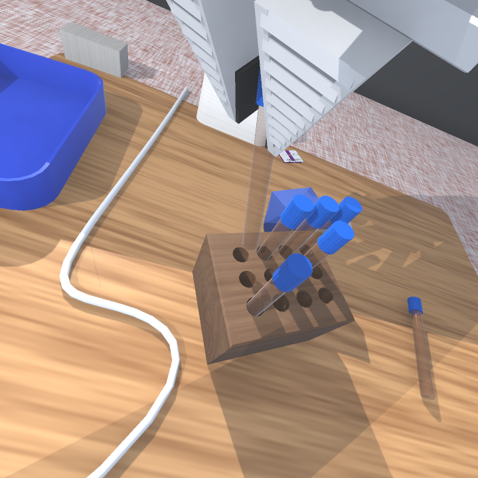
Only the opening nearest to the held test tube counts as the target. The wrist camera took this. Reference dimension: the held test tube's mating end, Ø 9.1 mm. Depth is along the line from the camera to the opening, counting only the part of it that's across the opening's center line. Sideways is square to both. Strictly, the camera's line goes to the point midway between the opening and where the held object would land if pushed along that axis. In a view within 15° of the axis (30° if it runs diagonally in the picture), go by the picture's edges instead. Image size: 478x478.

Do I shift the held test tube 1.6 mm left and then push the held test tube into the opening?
No. Tilt the held test tube's top 18 degrees right and 5 degrees to the near side, pivoting on its bottom. Then make that move, and guide it straight in.
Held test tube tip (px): [249, 245]
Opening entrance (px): [240, 254]
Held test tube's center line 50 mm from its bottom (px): [261, 165]
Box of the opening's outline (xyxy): [232, 247, 249, 262]
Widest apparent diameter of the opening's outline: 17 px
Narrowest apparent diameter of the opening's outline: 14 px
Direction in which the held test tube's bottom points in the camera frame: [-0.07, 0.74, 0.67]
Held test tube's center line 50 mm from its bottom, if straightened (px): [290, 183]
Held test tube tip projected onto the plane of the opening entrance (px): [242, 256]
